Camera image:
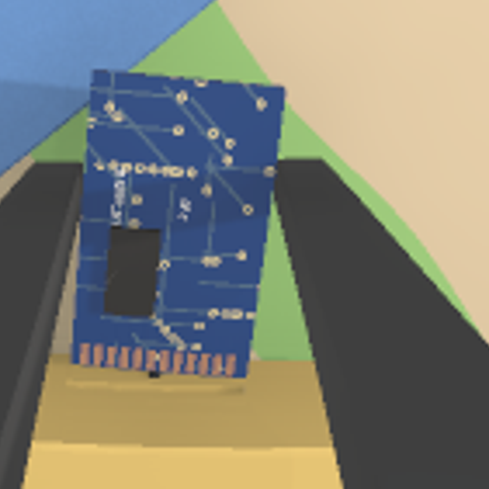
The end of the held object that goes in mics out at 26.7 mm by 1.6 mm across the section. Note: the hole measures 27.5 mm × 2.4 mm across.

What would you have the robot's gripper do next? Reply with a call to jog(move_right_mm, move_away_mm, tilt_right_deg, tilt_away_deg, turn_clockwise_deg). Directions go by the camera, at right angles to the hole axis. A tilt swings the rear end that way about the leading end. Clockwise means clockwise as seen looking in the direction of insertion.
jog(-0.3, 0.1, -1, 1, -3)
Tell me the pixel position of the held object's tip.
(158, 370)
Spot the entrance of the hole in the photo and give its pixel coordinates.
(155, 388)
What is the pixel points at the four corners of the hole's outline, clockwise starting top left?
(65, 380), (243, 386), (245, 394), (65, 388)
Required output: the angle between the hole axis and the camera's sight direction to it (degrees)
58.5
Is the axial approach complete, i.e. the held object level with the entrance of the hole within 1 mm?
No
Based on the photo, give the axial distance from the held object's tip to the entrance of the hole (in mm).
3.4
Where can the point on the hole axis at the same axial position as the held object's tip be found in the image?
(156, 369)
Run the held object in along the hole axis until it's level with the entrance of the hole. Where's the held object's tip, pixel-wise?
(157, 388)
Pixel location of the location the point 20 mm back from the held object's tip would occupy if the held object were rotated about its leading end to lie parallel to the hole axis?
(167, 252)
